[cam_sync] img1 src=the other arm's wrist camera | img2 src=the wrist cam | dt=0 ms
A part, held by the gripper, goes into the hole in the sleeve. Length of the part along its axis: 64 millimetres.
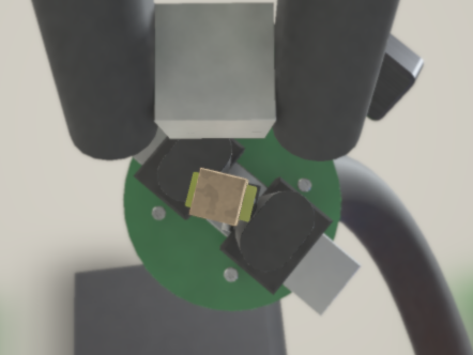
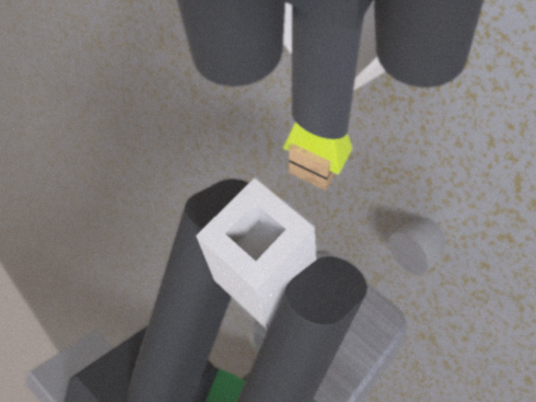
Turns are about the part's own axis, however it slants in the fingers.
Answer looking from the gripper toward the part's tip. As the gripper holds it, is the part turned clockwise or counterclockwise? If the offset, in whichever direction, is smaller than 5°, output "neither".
clockwise

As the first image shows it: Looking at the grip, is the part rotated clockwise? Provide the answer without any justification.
no

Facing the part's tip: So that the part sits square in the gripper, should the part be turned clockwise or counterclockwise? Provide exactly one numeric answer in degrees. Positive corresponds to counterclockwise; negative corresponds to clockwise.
-26

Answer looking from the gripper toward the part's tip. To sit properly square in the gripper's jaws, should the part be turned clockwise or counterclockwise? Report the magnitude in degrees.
counterclockwise, 26°
